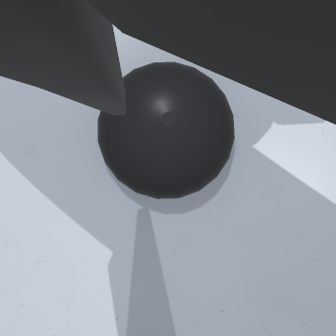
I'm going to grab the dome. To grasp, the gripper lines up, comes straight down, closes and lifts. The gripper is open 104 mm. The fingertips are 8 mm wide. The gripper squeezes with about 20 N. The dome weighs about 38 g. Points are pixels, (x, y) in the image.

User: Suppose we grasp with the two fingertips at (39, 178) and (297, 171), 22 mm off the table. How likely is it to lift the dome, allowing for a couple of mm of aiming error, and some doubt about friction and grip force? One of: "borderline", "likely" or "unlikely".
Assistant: unlikely
